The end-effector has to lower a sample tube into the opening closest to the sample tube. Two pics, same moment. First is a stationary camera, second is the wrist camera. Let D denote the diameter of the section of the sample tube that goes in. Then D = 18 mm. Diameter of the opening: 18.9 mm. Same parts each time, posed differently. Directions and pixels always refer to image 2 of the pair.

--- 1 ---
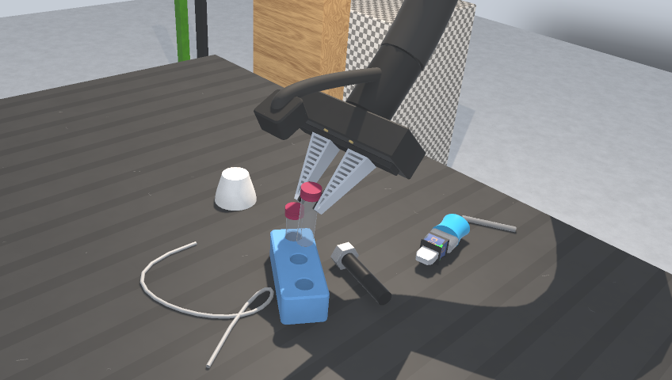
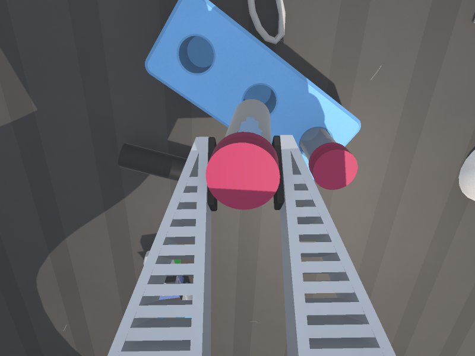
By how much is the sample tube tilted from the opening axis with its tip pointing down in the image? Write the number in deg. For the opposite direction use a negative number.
0.3
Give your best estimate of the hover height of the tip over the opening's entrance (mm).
24 mm

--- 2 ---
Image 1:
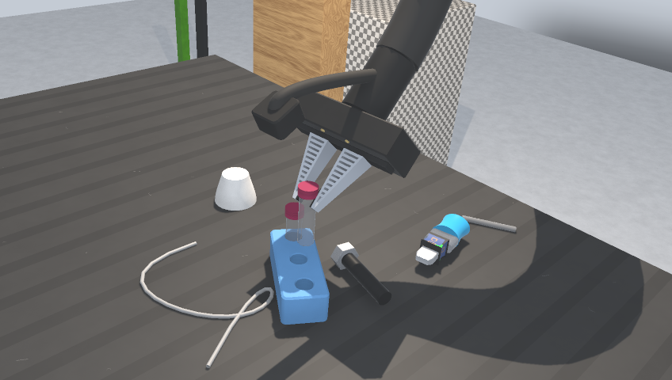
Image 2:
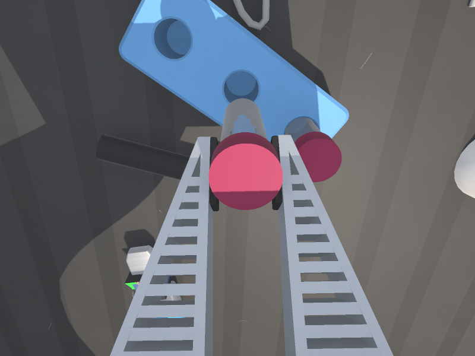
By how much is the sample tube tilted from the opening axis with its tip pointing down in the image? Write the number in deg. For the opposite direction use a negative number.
0.0
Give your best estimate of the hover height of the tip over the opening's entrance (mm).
17 mm

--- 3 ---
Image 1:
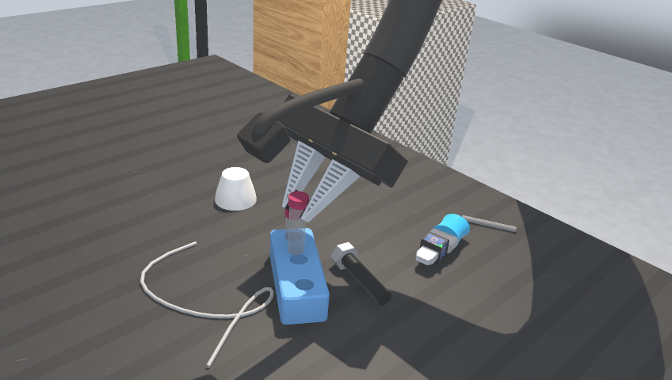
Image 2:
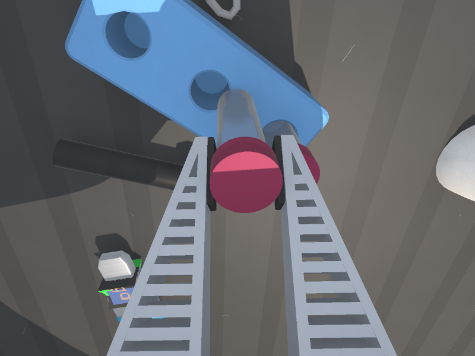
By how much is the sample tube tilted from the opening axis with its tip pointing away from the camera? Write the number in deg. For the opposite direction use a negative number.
-0.7
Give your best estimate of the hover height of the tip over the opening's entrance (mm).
0 mm

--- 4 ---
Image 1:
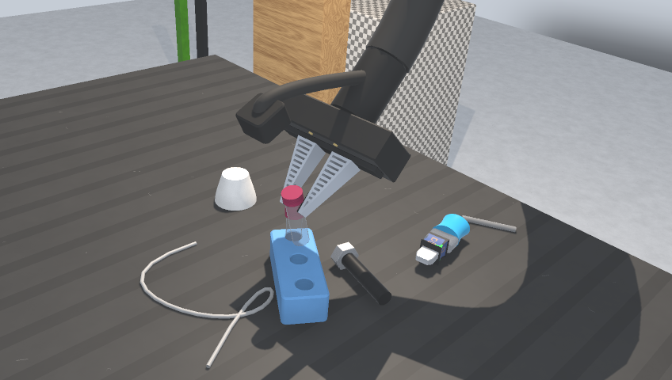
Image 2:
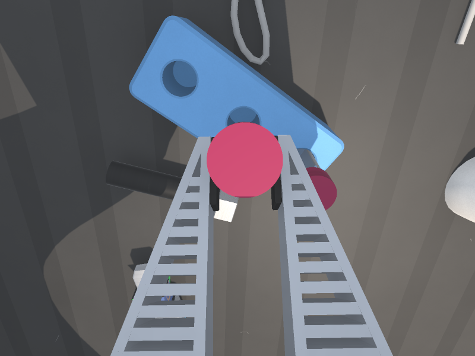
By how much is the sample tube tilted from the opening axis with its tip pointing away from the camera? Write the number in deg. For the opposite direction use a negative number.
14.8
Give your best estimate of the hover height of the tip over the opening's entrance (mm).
23 mm
